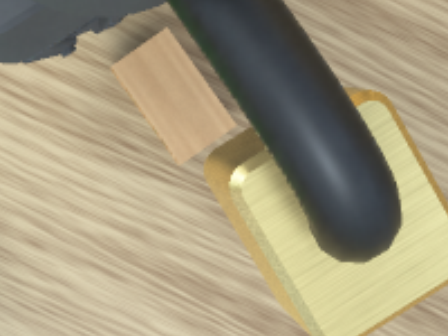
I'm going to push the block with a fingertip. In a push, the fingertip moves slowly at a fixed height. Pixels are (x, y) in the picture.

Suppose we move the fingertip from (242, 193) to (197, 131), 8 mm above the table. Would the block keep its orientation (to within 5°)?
Yes
